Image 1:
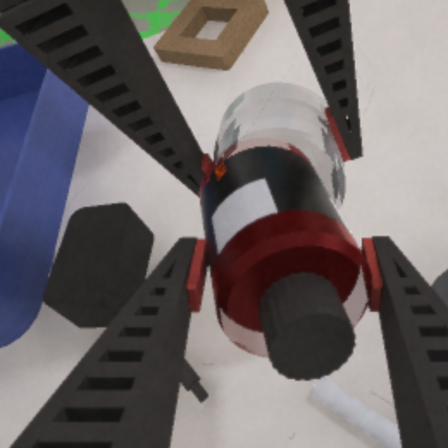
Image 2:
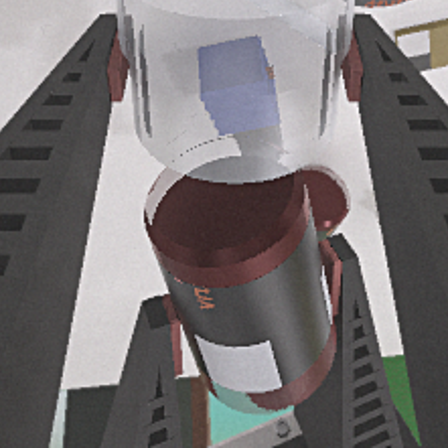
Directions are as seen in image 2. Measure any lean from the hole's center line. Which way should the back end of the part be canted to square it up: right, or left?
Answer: It should be canted left.

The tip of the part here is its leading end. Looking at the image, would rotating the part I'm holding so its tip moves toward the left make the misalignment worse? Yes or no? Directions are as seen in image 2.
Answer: Yes

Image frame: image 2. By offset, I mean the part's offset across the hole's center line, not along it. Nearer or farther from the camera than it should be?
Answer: nearer

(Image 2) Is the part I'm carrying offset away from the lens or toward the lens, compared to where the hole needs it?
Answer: It's offset toward the lens.

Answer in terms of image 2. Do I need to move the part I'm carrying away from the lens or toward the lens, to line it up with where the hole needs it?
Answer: I need to move it away from the lens.

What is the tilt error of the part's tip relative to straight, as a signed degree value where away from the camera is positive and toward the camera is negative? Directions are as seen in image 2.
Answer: -2°

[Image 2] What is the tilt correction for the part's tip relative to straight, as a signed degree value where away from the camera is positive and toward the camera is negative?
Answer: +2°

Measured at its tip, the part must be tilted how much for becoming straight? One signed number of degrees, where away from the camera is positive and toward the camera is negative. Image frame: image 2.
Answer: +2°

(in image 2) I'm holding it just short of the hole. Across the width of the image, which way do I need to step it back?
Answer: To the right.

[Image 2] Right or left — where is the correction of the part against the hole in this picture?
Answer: Right
